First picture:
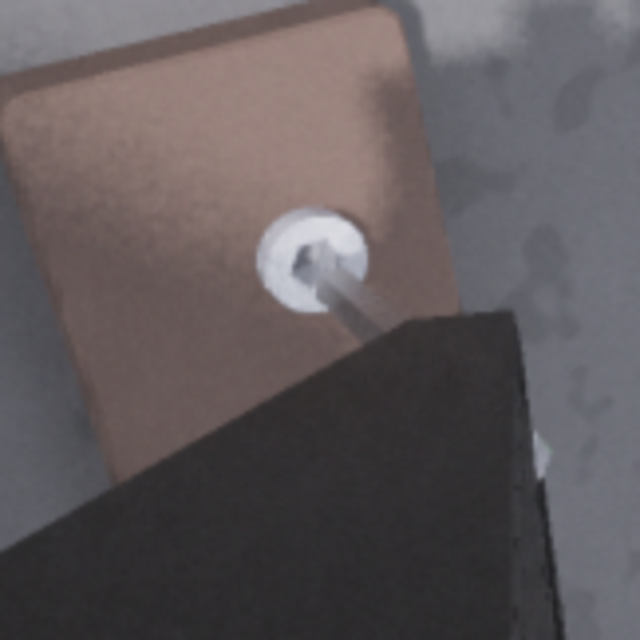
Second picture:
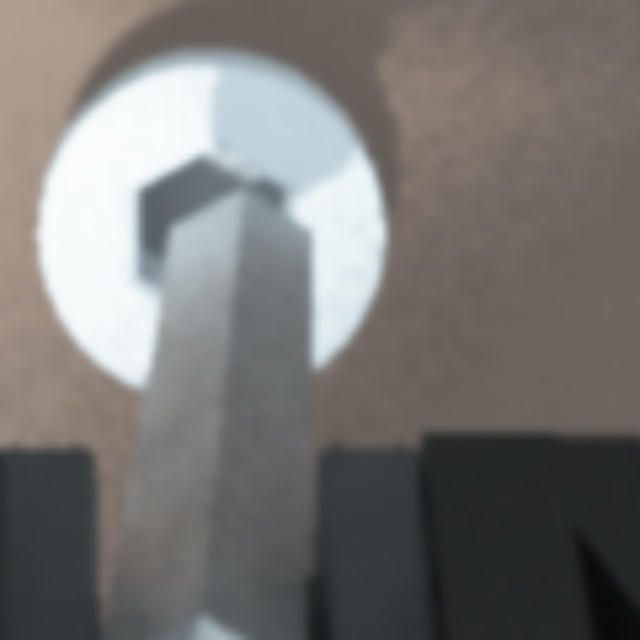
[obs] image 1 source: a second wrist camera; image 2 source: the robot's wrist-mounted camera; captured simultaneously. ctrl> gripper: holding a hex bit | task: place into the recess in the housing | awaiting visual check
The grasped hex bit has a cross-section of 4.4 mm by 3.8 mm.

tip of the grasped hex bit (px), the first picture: (336, 288)
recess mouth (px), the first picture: (317, 264)
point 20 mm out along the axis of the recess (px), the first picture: (399, 341)
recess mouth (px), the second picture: (212, 235)
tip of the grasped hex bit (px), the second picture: (243, 267)
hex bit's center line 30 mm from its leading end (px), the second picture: (215, 569)
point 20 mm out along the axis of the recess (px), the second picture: (224, 391)
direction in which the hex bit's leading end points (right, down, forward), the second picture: [0.07, -0.11, 0.99]
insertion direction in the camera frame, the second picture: [0.03, -0.09, 1.00]
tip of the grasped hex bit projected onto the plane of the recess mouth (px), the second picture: (239, 236)
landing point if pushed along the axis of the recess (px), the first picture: (319, 271)
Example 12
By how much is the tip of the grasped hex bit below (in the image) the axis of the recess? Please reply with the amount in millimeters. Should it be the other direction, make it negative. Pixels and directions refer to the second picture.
0
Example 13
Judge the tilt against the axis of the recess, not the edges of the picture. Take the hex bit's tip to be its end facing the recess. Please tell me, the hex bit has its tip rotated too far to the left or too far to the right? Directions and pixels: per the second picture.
Too far to the right.
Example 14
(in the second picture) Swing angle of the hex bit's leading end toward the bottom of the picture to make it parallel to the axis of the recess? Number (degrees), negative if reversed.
0.9
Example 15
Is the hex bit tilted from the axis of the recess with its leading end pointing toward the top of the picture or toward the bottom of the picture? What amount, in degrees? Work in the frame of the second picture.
up, 0.9°
